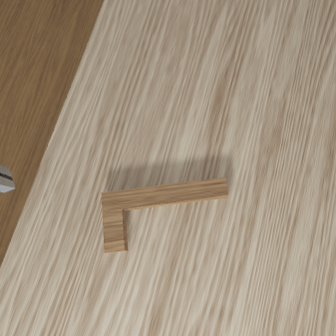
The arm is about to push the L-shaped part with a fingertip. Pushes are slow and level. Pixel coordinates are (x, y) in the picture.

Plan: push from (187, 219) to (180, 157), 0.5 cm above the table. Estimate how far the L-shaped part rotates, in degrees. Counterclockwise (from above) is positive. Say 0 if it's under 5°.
43
